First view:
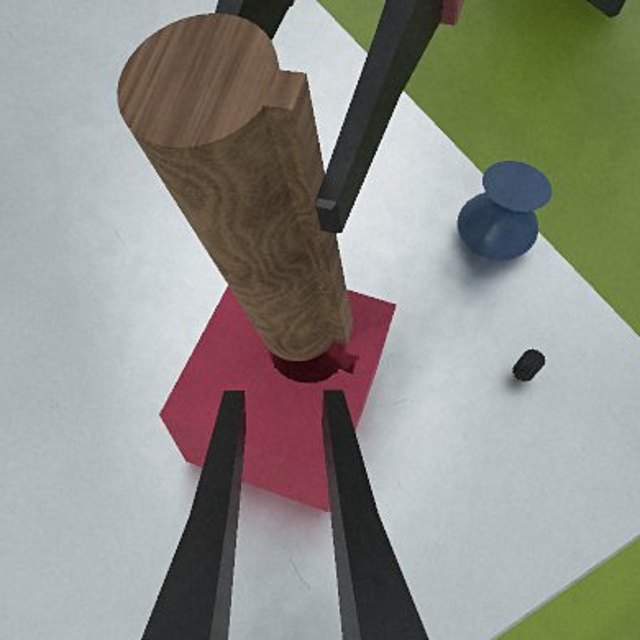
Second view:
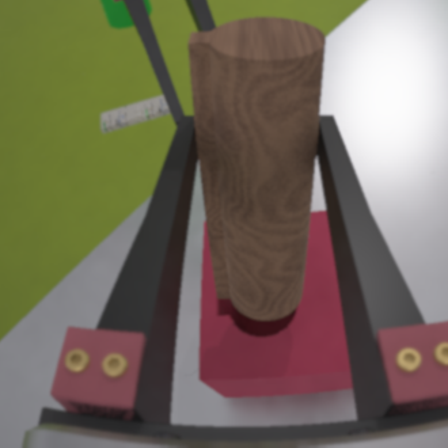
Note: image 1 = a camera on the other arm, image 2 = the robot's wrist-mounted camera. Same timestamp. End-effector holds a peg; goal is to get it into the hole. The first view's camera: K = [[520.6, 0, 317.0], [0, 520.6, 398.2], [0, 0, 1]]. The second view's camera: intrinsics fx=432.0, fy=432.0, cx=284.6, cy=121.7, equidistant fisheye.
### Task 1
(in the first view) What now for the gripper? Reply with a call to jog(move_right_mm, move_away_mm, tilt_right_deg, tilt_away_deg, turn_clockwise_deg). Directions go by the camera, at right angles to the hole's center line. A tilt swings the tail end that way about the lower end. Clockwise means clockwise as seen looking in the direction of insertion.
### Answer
jog(4.6, -1.3, 10, 10, 2)
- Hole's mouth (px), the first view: (307, 348)
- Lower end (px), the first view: (299, 323)
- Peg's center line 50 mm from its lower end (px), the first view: (278, 273)
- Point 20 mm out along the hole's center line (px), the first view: (308, 328)
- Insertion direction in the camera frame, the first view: [-0.04, 0.43, 0.90]
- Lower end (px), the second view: (265, 289)
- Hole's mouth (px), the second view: (262, 304)
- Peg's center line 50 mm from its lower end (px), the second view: (265, 227)
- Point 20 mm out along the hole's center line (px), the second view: (257, 291)
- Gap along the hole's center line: 0.0218 m
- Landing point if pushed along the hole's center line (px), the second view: (270, 303)
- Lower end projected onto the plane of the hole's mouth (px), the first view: (299, 346)
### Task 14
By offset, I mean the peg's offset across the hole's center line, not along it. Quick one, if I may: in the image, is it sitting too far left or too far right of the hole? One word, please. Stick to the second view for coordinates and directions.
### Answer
right
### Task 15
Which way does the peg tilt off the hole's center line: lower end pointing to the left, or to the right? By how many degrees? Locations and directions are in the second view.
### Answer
Left, 10°
